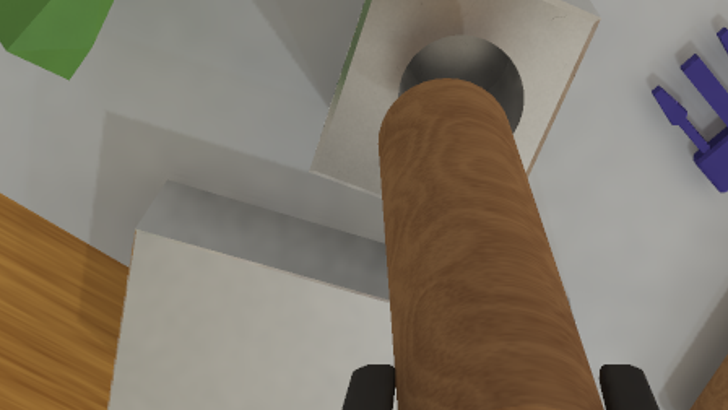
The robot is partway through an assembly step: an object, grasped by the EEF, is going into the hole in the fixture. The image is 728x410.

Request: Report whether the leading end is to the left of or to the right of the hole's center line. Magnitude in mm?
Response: 4 mm left
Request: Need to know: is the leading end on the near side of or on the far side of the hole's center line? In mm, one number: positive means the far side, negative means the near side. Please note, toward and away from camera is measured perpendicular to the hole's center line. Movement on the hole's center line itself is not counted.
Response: 0
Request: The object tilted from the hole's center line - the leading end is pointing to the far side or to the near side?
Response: near side
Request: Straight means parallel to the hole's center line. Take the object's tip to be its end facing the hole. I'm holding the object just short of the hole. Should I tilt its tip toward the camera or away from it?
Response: Away from the camera.
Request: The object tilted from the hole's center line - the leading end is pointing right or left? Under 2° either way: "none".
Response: left
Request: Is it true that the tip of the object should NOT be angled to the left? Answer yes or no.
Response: yes
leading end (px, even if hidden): (444, 139)
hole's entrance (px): (461, 100)
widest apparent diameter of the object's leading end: 113 px
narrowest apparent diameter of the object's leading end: 106 px
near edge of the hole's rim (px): (458, 35)
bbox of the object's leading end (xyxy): [387, 84, 500, 191]
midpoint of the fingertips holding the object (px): (497, 374)
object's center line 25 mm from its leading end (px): (455, 195)
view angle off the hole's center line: 16°
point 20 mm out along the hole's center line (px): (463, 127)
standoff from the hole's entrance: 28 mm
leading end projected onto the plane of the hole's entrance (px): (443, 101)
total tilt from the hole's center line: 8°
